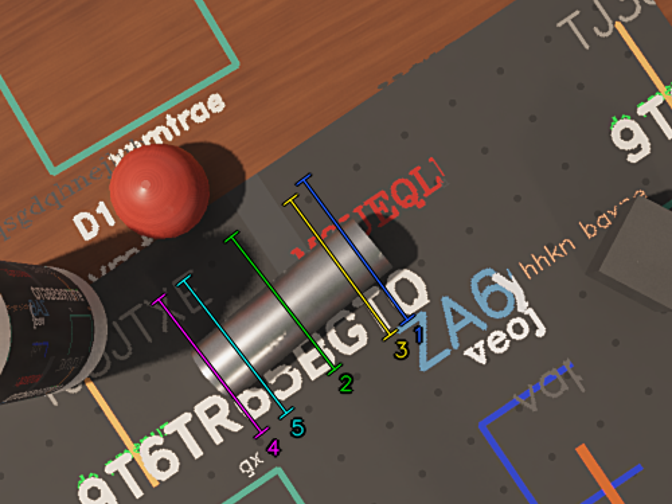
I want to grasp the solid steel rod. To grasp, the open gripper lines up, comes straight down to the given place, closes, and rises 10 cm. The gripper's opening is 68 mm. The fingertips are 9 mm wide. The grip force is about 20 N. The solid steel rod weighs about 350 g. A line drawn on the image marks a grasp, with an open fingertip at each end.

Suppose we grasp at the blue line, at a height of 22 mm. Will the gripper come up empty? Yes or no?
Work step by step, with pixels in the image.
Open fingertips: [303, 179] and [407, 320]
Way in: clear.
The fingers overlap it by 4 mm from their tips.
They meet a corner or a slope.
That's too steep for friction to hold.
Answer: Yes
